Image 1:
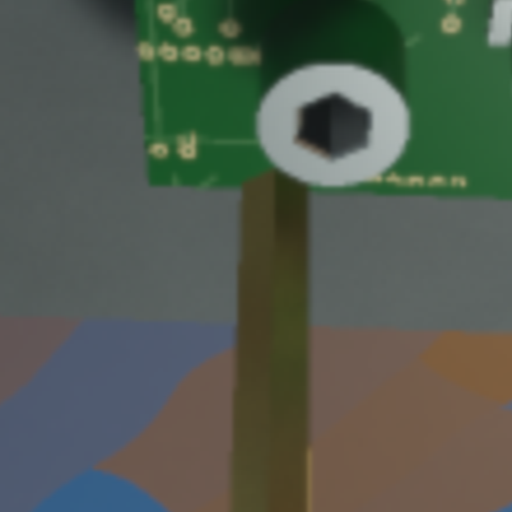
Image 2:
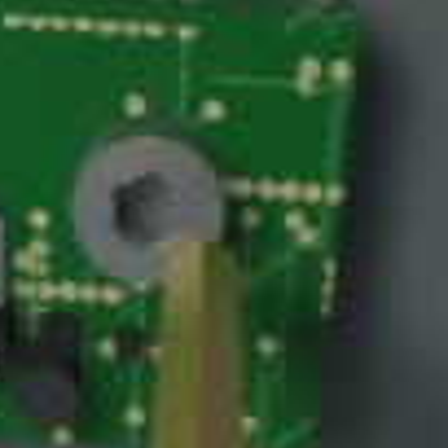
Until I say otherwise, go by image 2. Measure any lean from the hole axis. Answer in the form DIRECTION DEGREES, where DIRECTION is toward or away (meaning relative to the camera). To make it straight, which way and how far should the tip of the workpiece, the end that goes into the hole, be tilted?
away 3
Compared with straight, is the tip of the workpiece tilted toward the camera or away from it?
The tip is tilted 3° toward the camera.
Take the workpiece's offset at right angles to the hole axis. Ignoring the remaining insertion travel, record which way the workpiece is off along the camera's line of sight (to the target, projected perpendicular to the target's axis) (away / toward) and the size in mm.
Away, 1.8 mm
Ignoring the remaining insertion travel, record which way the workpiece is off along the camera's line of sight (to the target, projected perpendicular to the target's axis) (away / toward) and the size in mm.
Away, 1.8 mm
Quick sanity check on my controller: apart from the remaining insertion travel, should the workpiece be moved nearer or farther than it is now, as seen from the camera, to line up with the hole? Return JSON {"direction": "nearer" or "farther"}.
{"direction": "nearer"}
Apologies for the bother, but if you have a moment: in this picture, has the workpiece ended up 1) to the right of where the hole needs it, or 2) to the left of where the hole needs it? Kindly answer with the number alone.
1
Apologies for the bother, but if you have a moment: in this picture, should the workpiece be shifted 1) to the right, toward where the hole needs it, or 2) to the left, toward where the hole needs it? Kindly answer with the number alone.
2
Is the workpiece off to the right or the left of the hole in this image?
The right
